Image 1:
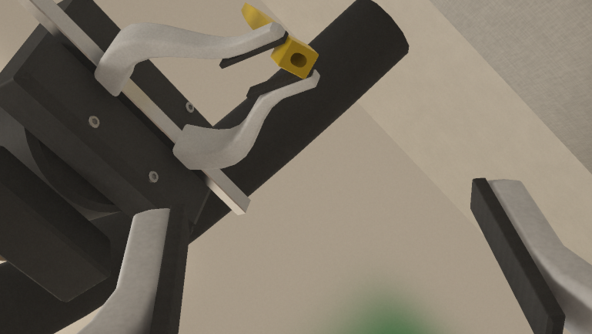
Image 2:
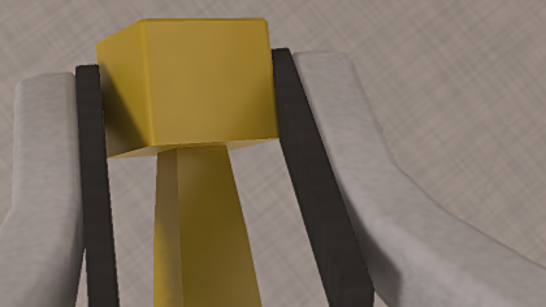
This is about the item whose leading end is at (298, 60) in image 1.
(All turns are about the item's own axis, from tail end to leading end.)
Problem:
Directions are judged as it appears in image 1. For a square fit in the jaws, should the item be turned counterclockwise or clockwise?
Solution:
clockwise
